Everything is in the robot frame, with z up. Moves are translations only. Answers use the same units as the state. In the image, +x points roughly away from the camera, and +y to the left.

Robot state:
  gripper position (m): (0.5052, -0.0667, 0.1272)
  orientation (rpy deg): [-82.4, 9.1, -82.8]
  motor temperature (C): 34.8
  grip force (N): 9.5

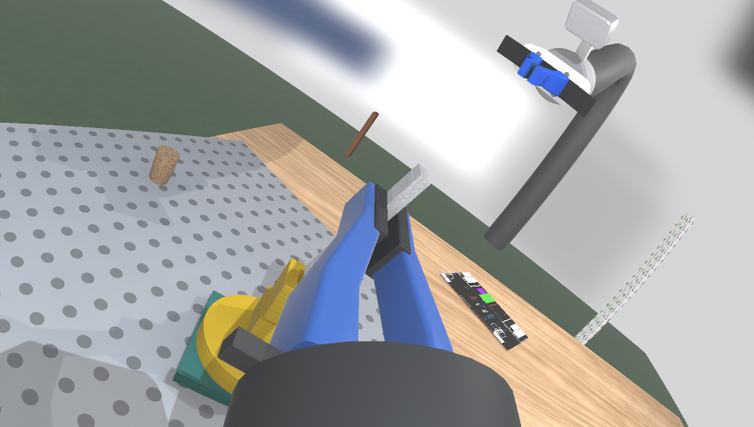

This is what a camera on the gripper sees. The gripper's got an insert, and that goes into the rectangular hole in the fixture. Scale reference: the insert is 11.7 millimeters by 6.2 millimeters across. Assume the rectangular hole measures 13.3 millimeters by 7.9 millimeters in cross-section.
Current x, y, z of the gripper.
(0.5052, -0.0667, 0.1272)
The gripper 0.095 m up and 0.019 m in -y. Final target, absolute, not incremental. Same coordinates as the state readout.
(0.5052, -0.0857, 0.2222)
